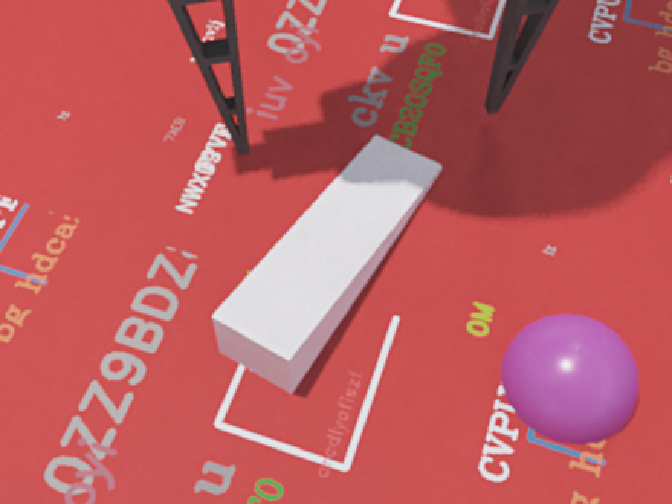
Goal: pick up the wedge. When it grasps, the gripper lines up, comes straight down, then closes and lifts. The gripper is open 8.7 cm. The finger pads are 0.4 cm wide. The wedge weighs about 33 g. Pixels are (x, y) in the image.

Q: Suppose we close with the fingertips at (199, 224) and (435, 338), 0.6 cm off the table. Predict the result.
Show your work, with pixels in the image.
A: Way in: clear.
The fingers overlap it by 1.1 cm from their tips.
Width at the pads: 2.6 cm
Once gripped, the pads press on it head-on.
Weight: about 33 g
Center of mass: (317, 271), 0.2 cm horizontally from the middle of where it's gripped
The pads can hold that.
Answer: It's held firmly, and lifts cleanly.
